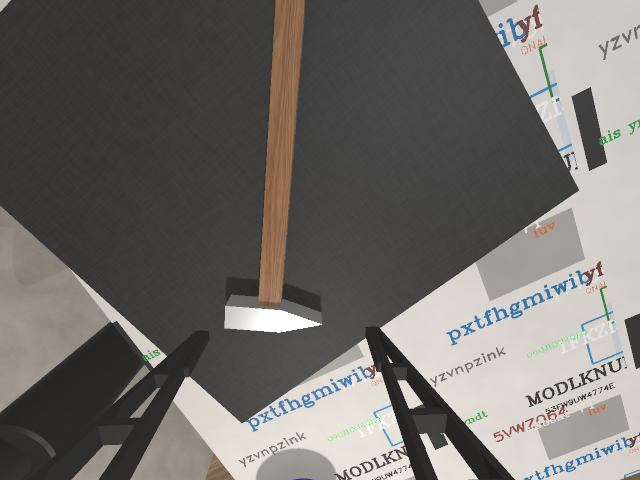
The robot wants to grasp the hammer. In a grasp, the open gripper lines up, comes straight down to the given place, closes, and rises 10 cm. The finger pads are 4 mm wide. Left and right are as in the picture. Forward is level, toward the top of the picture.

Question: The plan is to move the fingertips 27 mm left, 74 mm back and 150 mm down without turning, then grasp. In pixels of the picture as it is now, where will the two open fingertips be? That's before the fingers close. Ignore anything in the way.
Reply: (239, 313) and (306, 312)

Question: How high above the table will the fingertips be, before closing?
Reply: 9 mm

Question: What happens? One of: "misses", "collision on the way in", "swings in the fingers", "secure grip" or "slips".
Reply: collision on the way in
